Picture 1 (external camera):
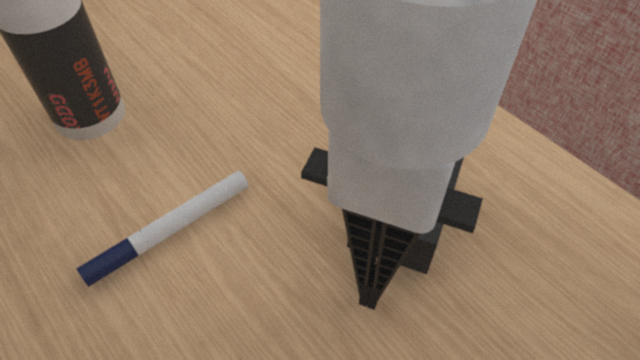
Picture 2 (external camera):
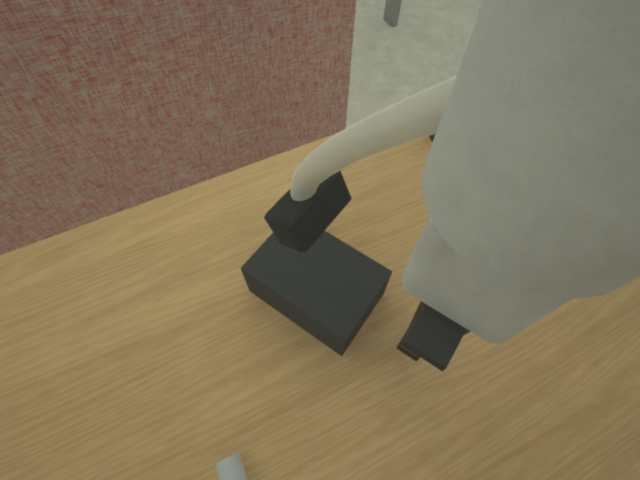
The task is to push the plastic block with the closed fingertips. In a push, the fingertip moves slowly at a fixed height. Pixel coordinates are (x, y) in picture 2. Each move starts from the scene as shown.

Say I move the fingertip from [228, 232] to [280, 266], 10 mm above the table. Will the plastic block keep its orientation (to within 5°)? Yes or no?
Yes

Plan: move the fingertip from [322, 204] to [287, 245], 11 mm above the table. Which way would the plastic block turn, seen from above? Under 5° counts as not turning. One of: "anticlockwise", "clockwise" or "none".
anticlockwise

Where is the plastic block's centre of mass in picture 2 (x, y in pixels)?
[316, 281]

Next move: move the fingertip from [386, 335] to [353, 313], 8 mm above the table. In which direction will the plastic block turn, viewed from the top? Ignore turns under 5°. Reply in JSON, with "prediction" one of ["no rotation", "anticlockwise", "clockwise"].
{"prediction": "no rotation"}

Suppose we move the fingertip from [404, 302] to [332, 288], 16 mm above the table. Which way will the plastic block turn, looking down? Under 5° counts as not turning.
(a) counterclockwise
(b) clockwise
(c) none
c

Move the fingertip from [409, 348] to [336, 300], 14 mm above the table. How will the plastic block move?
It slides along with almost no turn.

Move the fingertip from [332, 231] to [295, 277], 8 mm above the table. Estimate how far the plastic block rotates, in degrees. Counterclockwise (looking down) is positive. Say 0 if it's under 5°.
29

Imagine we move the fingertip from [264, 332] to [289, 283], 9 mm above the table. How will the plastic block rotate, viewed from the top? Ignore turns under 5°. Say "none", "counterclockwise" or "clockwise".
clockwise

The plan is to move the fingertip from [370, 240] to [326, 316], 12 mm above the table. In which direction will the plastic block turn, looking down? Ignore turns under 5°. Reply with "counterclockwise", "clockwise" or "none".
clockwise

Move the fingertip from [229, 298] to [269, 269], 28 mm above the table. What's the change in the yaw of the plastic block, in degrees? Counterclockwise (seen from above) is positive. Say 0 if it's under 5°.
-18

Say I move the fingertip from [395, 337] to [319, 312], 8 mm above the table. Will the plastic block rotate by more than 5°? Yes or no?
Yes

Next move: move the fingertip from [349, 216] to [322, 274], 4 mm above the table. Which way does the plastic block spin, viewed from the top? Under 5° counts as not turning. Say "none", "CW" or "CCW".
none

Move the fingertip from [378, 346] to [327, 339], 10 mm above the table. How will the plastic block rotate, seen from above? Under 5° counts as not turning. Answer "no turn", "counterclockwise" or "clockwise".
clockwise
